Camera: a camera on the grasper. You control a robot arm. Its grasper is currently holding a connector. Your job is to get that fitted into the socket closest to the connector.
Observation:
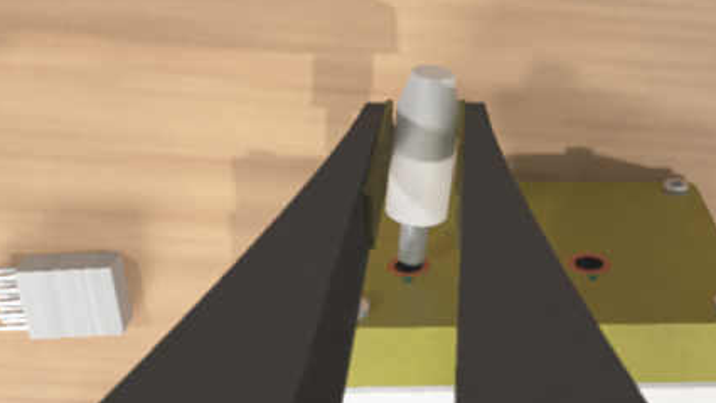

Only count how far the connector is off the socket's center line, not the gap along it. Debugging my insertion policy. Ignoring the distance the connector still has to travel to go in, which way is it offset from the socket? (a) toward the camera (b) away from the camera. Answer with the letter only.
a
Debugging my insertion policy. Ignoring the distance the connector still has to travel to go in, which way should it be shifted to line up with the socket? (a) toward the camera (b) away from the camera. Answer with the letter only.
b
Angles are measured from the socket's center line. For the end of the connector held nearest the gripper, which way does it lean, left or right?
right
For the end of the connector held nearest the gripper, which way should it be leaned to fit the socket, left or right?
left
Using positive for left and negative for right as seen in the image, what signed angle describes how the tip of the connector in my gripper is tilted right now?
7°
